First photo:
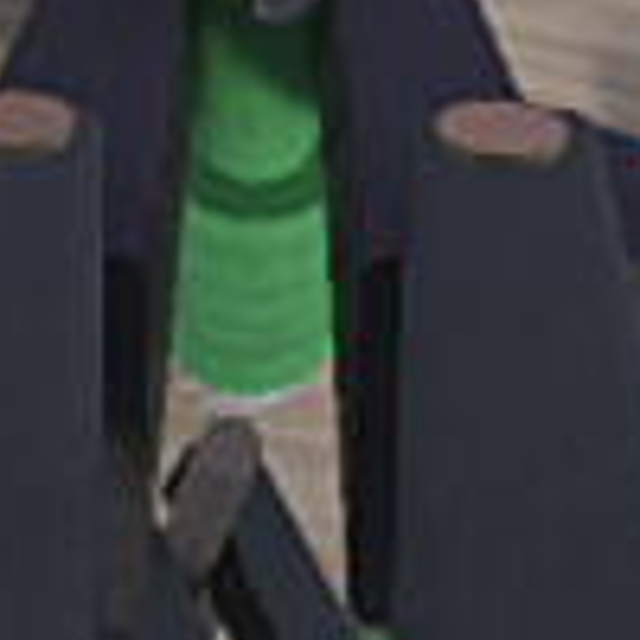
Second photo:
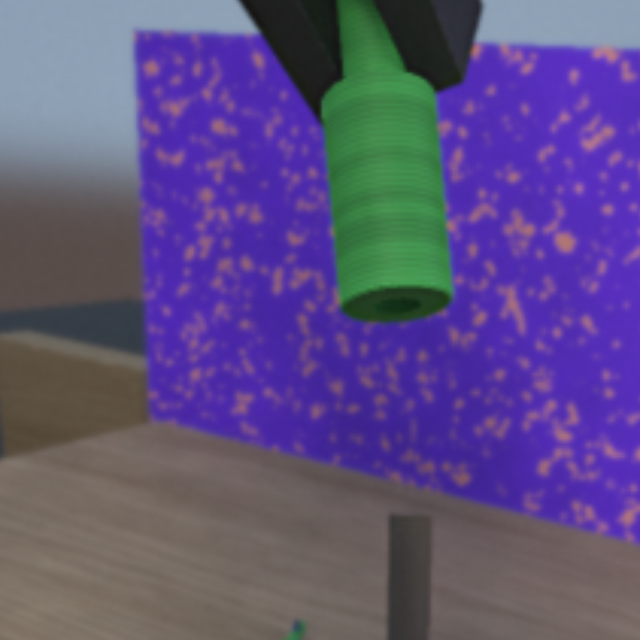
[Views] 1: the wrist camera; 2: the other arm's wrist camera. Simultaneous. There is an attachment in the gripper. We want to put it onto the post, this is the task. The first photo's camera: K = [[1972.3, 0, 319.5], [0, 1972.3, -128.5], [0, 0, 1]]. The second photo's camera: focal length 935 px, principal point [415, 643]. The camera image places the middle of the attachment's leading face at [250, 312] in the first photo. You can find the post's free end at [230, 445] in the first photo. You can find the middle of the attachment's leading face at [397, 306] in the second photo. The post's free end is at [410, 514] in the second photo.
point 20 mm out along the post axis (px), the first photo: [275, 334]
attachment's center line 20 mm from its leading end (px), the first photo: [255, 150]
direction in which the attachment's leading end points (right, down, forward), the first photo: [-0.04, 0.66, 0.75]
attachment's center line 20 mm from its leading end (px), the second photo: [380, 124]
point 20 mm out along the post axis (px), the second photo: [414, 332]
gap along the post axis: 23.0 mm
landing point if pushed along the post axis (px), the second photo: [393, 514]
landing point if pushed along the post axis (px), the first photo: [200, 442]

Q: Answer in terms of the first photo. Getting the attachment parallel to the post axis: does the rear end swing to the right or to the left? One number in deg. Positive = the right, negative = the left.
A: 9

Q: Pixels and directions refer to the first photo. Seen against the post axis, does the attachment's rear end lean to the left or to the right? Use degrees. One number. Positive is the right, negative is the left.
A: -9

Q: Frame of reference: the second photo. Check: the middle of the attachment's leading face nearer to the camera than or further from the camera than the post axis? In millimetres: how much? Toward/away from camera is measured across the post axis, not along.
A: further, 1.2 mm

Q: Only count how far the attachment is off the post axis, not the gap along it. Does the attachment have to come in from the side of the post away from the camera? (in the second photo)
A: Yes

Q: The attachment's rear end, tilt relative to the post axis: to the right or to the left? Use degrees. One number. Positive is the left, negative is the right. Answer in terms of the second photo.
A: 6

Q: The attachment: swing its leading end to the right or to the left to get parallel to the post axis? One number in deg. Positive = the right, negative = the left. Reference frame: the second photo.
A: -6
